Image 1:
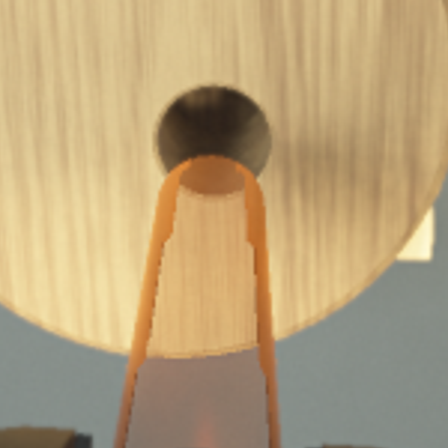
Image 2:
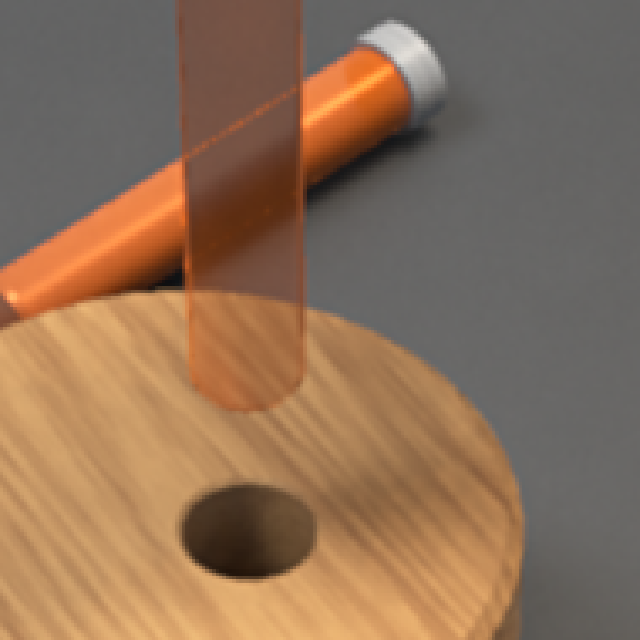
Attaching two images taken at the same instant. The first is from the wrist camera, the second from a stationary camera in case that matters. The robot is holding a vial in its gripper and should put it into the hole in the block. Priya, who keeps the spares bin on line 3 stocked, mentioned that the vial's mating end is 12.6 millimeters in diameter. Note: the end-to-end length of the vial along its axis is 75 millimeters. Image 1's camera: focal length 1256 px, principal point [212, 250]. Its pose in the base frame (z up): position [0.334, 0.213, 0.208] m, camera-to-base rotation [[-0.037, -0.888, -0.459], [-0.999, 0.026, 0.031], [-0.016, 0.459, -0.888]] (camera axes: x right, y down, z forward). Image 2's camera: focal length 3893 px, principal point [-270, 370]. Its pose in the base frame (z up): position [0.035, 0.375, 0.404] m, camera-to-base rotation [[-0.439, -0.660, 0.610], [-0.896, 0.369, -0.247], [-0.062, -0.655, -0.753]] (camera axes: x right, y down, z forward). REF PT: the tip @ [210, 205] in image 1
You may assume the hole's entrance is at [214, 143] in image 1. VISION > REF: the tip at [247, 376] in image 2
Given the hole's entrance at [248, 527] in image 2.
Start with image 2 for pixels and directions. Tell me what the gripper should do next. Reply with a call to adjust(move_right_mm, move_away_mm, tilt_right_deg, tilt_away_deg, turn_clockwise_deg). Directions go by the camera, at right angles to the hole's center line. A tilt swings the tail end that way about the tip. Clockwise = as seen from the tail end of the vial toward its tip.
adjust(-0.3, 0.3, 0, 0, 0)
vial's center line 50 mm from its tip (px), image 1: [199, 409]
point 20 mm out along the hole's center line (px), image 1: [211, 189]
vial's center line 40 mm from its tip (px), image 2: [241, 96]
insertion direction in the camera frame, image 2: [0.11, 0.72, 0.68]
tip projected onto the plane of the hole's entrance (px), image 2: [251, 529]
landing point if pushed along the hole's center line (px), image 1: [214, 145]
